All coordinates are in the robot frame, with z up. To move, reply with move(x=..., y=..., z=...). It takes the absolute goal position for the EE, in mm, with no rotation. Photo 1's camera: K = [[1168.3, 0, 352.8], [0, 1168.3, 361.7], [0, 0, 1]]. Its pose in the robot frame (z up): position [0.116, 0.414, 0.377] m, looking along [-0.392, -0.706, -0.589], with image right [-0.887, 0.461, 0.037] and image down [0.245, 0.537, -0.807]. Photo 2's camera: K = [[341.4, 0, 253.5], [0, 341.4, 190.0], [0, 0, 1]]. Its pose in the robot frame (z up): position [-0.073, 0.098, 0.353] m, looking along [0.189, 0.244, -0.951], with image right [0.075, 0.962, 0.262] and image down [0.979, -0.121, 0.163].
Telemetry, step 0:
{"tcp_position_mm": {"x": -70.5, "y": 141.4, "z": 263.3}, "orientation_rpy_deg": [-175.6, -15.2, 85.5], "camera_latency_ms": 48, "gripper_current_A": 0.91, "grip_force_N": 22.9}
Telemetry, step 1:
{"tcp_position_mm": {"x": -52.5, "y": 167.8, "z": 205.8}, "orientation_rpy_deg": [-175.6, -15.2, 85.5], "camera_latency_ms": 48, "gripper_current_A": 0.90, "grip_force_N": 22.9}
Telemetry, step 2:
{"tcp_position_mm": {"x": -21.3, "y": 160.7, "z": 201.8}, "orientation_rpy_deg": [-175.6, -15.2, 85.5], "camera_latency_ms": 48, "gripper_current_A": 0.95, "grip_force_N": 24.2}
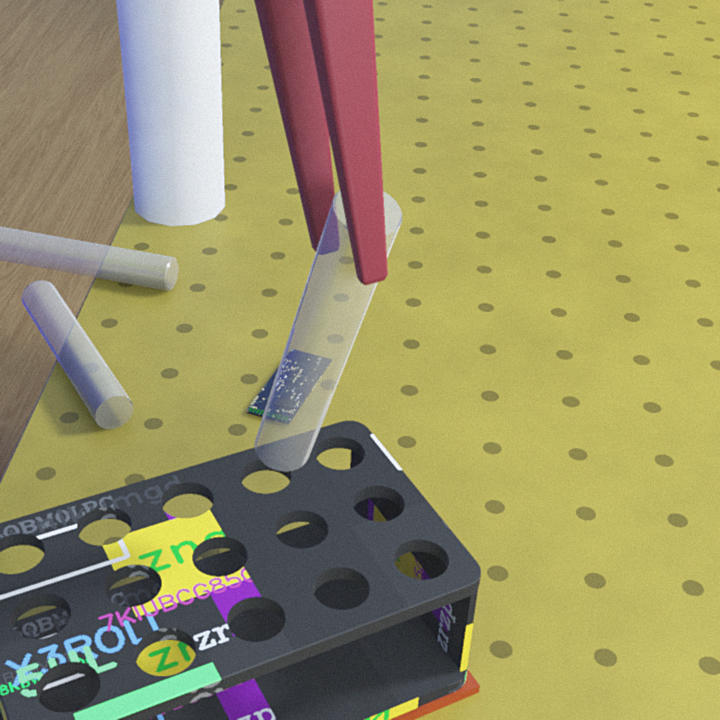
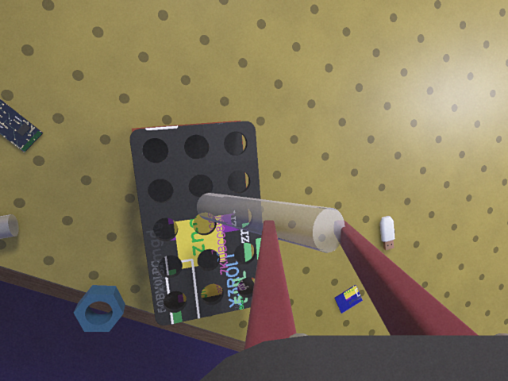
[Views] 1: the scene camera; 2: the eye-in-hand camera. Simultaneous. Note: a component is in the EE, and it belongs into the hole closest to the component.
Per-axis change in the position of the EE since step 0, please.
{"x": 49.2, "y": 19.3, "z": -61.5}
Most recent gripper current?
0.95 A
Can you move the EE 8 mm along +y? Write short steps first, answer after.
Now at {"x": -21.3, "y": 160.7, "z": 201.8}
Move by {"x": 0.0, "y": 8.0, "z": 0.0}
x: -21.3 + 0.0 = -21.3
y: 160.7 + 8.0 = 168.7
z: 201.8 + 0.0 = 201.8
Final answer: move(x=-21.3, y=168.7, z=201.8)
